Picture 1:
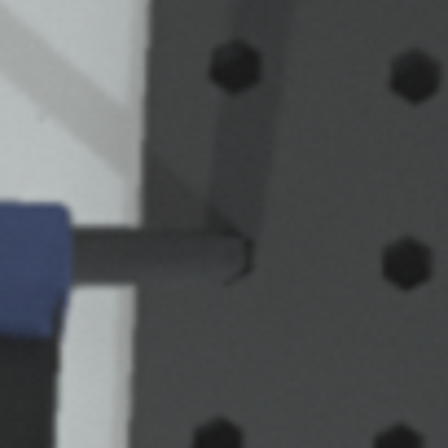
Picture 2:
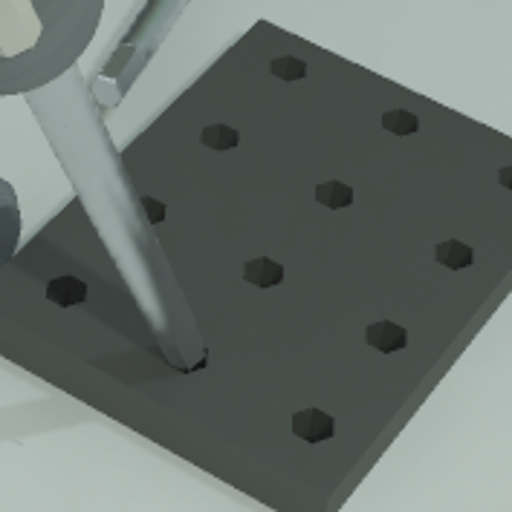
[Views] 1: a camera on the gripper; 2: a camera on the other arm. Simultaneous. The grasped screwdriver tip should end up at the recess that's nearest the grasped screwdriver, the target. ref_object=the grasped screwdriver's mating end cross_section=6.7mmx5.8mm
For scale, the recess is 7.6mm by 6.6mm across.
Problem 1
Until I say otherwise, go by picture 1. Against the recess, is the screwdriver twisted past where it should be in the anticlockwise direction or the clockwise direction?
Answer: anticlockwise
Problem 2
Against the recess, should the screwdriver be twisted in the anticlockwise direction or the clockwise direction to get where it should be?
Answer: clockwise
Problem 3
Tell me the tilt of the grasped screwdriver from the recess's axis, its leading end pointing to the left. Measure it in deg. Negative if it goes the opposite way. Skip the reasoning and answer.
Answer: -25
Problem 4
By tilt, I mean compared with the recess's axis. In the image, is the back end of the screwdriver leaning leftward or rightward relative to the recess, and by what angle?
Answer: Leftward, 25°
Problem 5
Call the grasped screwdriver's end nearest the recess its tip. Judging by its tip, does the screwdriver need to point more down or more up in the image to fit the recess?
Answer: up
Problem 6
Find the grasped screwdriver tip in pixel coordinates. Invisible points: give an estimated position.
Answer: (225, 255)
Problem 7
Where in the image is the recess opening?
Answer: (226, 255)
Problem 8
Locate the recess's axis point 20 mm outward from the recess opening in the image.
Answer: (247, 262)
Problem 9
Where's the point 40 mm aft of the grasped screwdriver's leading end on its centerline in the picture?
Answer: (106, 255)
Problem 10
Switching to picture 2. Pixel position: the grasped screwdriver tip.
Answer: (186, 351)
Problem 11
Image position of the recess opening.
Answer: (186, 356)
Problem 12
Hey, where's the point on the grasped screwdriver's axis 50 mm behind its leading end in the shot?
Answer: (107, 194)
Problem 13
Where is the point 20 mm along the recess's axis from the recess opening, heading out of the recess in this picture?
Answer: (195, 260)
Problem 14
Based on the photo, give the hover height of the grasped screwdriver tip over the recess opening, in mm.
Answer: 1.4 mm
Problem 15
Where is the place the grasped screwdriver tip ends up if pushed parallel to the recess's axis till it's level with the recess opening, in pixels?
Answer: (185, 357)
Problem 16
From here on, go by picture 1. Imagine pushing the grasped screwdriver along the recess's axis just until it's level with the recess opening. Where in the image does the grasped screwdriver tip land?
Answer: (224, 255)
